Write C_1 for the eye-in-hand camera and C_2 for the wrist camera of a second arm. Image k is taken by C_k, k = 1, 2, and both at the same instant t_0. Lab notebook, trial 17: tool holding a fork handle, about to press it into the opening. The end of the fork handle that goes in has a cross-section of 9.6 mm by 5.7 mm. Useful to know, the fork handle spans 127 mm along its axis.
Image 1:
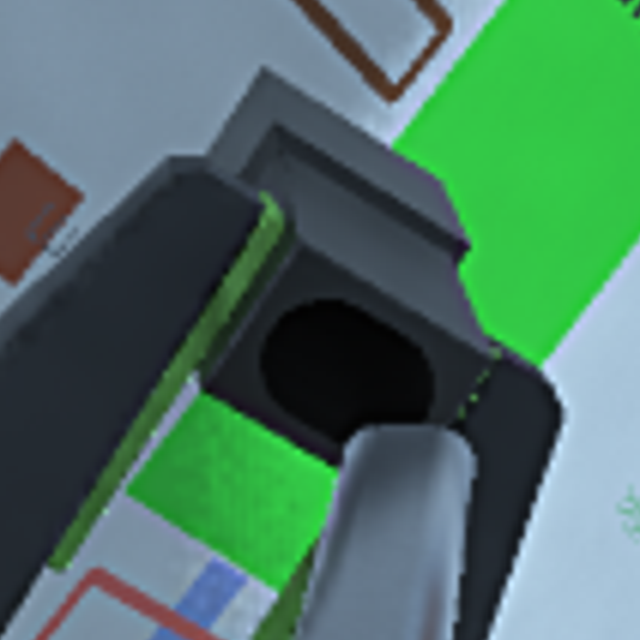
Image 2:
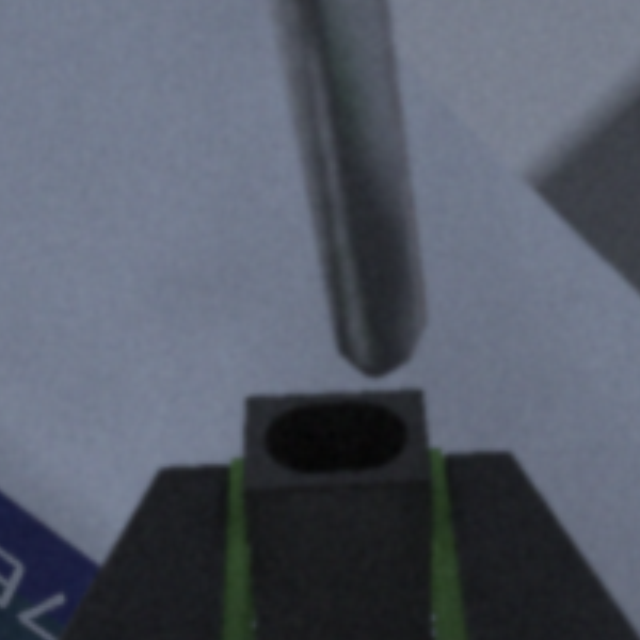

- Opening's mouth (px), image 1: (348, 375)
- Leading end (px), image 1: (411, 446)
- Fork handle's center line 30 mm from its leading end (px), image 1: (382, 594)
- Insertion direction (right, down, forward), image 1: [-0.17, -0.33, 0.93]
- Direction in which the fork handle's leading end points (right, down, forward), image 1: [-0.02, -0.36, 0.93]
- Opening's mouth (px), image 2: (336, 436)
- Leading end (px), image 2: (386, 359)
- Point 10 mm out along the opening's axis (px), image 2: (332, 357)
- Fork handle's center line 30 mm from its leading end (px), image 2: (344, 94)
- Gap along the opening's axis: 9.7 mm
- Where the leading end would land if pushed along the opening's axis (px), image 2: (387, 435)
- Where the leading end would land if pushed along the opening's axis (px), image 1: (401, 409)

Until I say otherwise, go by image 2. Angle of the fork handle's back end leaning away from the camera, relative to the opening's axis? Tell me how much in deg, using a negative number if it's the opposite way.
-6

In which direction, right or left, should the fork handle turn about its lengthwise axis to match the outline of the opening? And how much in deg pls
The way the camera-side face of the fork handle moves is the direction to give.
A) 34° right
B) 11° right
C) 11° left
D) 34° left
D

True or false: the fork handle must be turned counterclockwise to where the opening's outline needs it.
False

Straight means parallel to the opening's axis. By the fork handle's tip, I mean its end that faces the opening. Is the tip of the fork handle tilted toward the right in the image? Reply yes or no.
yes

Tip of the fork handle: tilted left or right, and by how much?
Right by 6°

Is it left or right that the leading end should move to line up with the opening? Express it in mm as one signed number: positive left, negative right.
+5.0

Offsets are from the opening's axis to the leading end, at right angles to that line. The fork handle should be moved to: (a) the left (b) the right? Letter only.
a
